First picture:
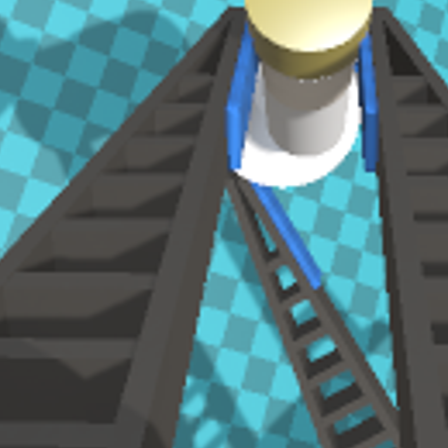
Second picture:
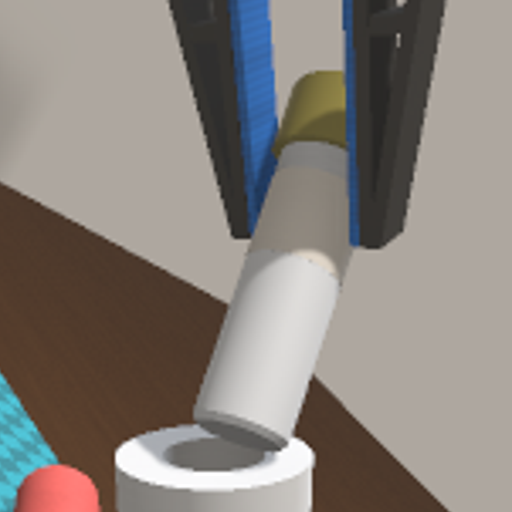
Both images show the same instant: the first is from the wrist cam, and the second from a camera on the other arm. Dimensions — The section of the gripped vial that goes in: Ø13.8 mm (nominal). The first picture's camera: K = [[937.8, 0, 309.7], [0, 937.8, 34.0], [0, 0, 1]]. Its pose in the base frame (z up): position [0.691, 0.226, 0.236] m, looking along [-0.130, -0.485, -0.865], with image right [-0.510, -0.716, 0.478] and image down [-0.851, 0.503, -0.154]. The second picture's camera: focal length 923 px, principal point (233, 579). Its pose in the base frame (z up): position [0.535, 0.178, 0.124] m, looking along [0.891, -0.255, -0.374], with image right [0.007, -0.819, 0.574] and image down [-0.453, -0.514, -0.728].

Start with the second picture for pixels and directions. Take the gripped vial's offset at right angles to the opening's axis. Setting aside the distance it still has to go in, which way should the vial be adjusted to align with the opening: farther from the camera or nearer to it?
Farther
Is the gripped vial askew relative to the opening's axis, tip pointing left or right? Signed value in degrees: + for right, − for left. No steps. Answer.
-19
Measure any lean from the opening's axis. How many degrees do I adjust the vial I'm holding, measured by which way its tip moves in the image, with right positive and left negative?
19°
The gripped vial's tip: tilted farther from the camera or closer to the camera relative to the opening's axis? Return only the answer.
Closer
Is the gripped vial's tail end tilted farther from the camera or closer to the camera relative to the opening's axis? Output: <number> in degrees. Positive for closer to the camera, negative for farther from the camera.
-30
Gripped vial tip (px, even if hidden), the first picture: (306, 121)
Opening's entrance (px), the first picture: (281, 111)
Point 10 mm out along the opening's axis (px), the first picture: (278, 126)
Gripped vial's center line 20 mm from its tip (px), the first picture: (307, 77)
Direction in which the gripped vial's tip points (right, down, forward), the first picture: [-0.01, 0.42, 0.91]
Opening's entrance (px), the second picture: (214, 454)
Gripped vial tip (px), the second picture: (238, 436)
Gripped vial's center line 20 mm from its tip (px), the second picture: (283, 300)
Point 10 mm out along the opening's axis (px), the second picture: (213, 384)
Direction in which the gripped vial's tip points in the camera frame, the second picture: [-0.31, 0.95, -0.05]
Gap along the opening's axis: 4 mm
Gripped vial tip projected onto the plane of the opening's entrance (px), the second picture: (238, 461)
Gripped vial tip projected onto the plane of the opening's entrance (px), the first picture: (306, 116)
